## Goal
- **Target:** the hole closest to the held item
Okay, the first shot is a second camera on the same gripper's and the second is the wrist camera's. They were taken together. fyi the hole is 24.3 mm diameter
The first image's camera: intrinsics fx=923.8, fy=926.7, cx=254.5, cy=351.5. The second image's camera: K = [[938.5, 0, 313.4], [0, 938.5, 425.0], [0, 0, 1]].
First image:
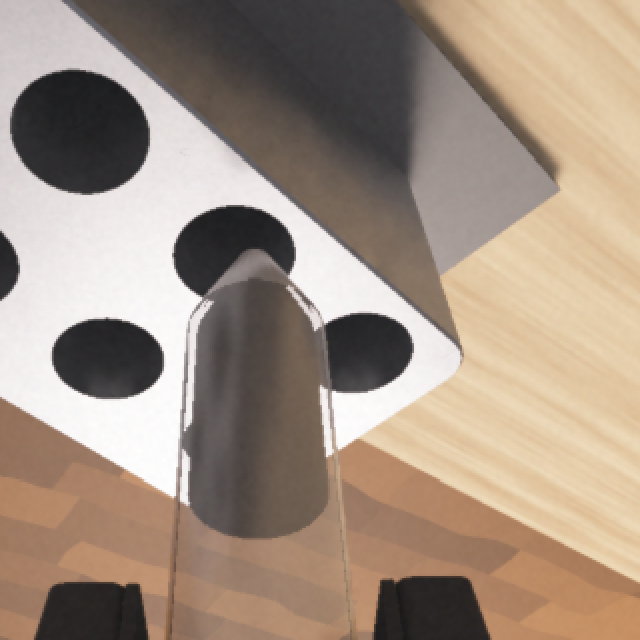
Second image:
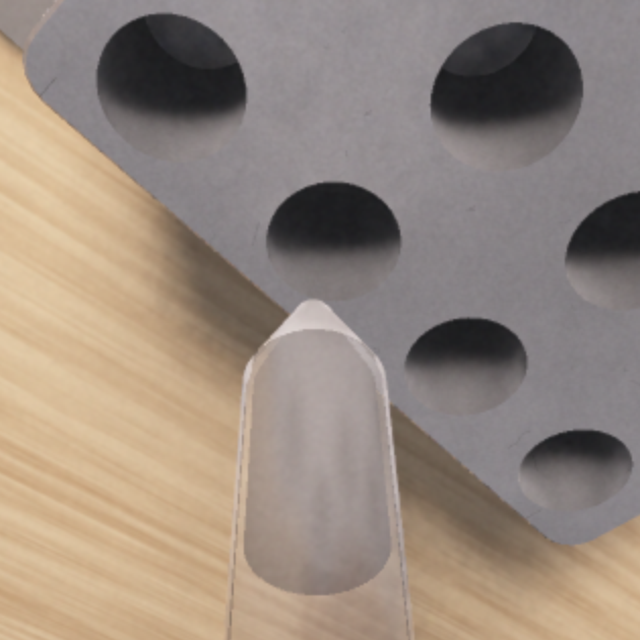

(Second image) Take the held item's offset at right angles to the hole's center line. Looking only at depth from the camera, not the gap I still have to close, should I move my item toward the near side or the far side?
Toward the near side.
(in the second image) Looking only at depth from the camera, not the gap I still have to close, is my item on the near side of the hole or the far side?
It's on the far side.
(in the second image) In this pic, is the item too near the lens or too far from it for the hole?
Too far
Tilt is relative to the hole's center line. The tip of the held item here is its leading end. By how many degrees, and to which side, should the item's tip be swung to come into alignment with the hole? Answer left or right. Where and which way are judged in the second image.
2 degrees, right
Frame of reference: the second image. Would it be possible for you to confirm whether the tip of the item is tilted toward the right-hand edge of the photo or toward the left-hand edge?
It is tilted toward the left-hand edge.
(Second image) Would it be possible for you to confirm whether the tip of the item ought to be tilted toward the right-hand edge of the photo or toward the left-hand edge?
It ought to be tilted toward the right-hand edge.
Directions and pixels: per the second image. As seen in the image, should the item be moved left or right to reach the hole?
Right
